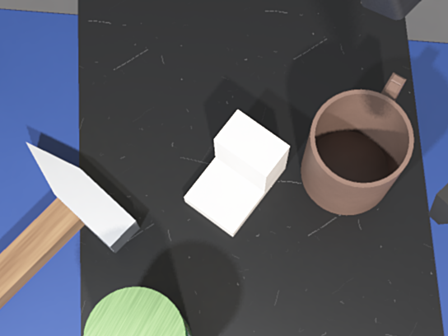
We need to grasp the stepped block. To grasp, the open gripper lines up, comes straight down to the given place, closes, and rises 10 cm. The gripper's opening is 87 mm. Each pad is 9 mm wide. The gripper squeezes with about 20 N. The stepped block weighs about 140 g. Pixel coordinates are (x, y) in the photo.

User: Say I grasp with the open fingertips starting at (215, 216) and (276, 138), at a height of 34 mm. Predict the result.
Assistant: It's held firmly, and lifts cleanly.
